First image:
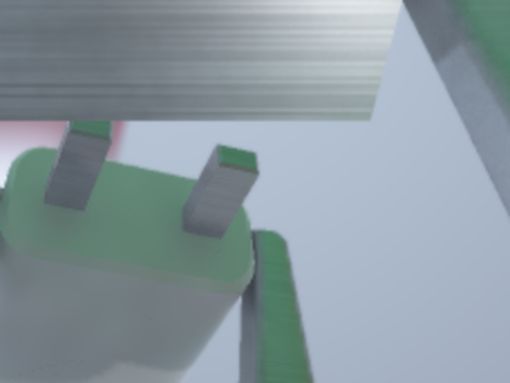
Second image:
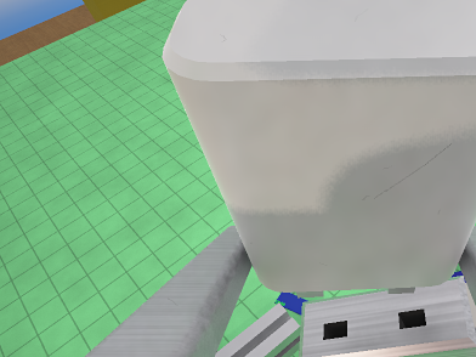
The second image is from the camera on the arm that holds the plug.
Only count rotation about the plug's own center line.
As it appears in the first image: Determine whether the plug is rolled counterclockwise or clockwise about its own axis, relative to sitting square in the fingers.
clockwise
